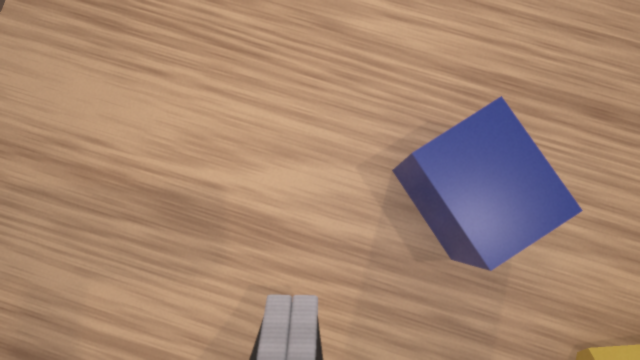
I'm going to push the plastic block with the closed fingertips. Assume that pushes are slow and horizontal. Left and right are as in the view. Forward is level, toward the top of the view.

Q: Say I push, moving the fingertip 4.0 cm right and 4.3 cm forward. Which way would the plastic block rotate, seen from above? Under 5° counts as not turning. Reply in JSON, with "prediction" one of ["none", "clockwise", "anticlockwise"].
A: {"prediction": "clockwise"}

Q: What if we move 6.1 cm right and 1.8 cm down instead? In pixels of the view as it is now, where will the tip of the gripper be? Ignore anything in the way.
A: [489, 295]

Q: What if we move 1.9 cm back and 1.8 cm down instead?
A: [297, 355]
